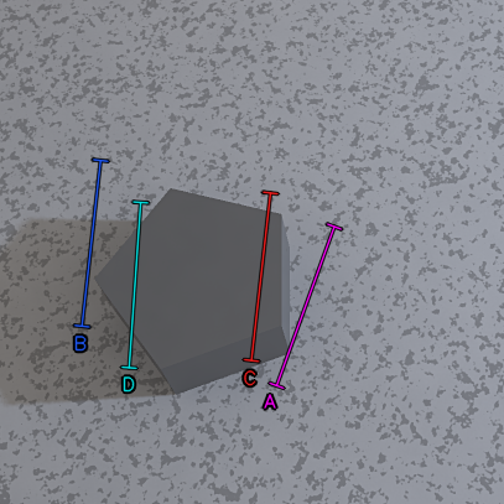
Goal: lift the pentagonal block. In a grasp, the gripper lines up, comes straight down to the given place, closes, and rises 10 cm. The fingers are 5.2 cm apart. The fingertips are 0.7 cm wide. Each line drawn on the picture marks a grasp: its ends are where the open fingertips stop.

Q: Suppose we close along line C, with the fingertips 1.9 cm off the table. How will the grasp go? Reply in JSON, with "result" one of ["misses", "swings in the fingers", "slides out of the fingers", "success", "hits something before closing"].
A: {"result": "success"}
